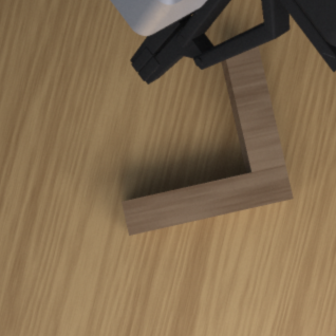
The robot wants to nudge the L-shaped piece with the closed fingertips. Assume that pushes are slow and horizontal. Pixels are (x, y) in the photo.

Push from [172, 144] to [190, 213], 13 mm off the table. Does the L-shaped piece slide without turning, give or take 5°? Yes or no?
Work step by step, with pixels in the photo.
In the photo, it goes mostly down.
The center of mass is at [225, 162].
The push's line passes left of the center of mass.
Pushing down, left of the center of mass, turns it counterclockwise.
Answer: No
